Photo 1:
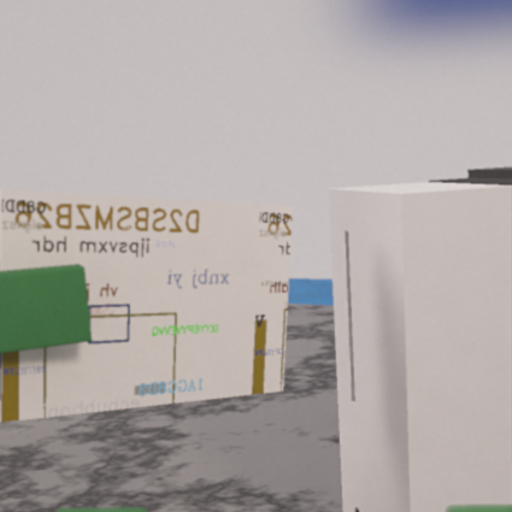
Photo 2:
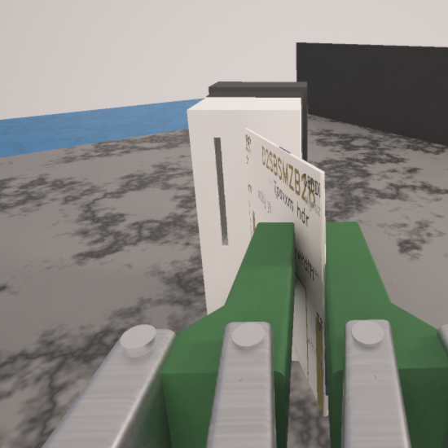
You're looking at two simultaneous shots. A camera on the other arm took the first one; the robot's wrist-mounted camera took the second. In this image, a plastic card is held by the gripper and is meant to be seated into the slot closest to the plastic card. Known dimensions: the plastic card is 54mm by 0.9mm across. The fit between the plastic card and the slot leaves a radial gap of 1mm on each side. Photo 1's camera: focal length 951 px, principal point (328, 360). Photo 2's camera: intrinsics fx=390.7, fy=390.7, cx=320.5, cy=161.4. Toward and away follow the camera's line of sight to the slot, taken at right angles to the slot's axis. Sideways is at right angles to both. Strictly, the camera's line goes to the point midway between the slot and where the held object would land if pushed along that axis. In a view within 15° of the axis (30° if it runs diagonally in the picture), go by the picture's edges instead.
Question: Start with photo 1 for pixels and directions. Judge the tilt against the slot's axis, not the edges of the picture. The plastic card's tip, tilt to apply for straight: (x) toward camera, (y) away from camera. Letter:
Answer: x
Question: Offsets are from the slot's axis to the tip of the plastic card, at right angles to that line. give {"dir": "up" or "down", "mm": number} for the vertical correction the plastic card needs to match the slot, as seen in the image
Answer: {"dir": "down", "mm": 8.0}
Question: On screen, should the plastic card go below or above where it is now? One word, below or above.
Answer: below
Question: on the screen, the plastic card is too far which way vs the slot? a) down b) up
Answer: b
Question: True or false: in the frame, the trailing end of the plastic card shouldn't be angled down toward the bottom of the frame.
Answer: False
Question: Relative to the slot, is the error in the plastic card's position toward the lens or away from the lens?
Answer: Toward the lens
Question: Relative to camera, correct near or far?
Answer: Far
